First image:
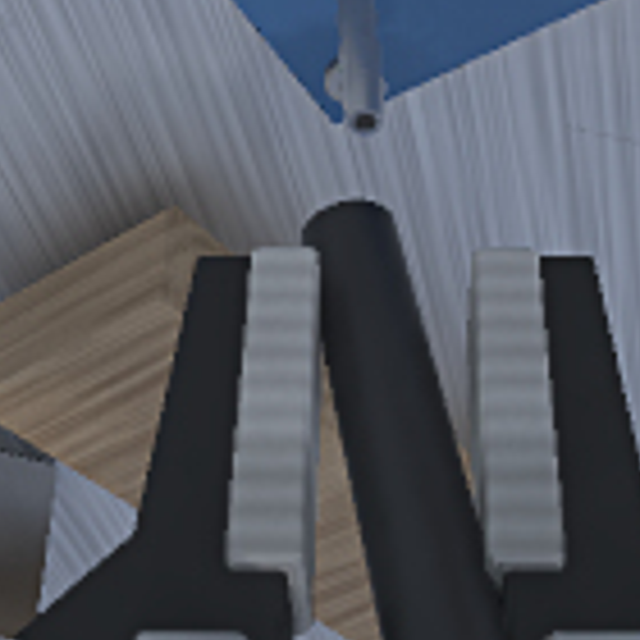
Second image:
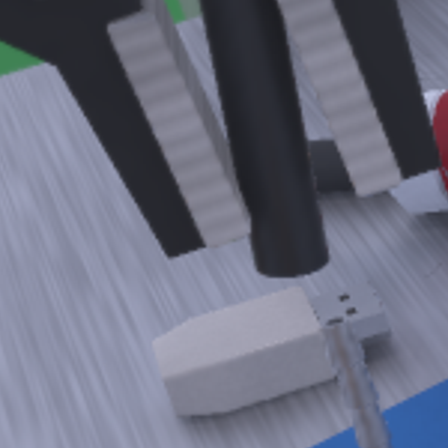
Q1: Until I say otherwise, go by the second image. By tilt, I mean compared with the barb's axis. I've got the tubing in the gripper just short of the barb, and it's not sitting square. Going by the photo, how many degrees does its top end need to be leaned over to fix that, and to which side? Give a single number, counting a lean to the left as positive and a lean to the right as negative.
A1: 7°
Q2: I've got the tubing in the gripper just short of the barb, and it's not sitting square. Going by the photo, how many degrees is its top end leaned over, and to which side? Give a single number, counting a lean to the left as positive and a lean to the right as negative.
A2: -7°
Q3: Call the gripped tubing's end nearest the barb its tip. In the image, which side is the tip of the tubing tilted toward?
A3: Left
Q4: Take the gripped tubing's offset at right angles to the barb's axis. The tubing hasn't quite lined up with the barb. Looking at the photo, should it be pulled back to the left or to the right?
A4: It should be pulled back to the right.
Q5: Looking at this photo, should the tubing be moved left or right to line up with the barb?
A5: It should be moved right.
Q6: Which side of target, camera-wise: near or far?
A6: Near.
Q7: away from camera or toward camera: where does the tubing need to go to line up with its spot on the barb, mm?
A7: away from camera, 4.2 mm
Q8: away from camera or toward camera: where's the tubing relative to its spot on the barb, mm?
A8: toward camera, 4.2 mm
